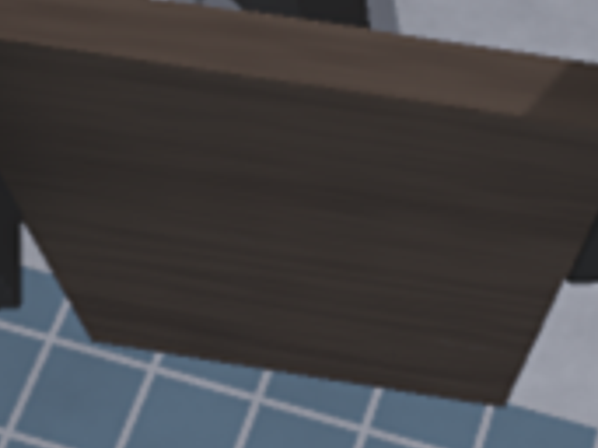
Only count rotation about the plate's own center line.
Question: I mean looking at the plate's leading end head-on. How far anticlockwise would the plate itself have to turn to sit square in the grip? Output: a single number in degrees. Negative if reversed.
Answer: -12

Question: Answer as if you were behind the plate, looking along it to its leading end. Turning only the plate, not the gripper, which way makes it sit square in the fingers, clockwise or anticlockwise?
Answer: Anticlockwise
